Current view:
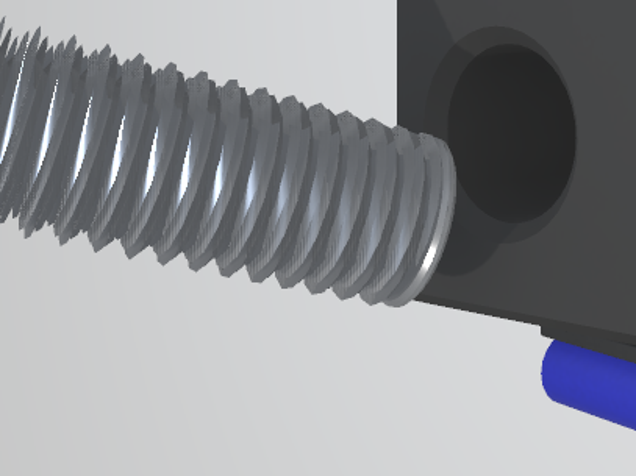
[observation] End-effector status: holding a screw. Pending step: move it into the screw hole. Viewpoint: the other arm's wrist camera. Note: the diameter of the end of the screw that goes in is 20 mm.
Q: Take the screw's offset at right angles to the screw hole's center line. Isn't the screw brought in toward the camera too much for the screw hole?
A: No

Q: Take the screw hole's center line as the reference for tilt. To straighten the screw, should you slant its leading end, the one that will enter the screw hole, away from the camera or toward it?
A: away

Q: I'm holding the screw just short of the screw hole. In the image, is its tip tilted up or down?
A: Down
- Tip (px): (418, 221)
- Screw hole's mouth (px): (496, 134)
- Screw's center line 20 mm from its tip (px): (244, 181)
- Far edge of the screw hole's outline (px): (435, 143)
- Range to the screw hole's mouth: 13.7 cm
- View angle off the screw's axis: 68°
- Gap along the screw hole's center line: 5.8 mm
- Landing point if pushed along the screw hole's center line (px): (456, 215)
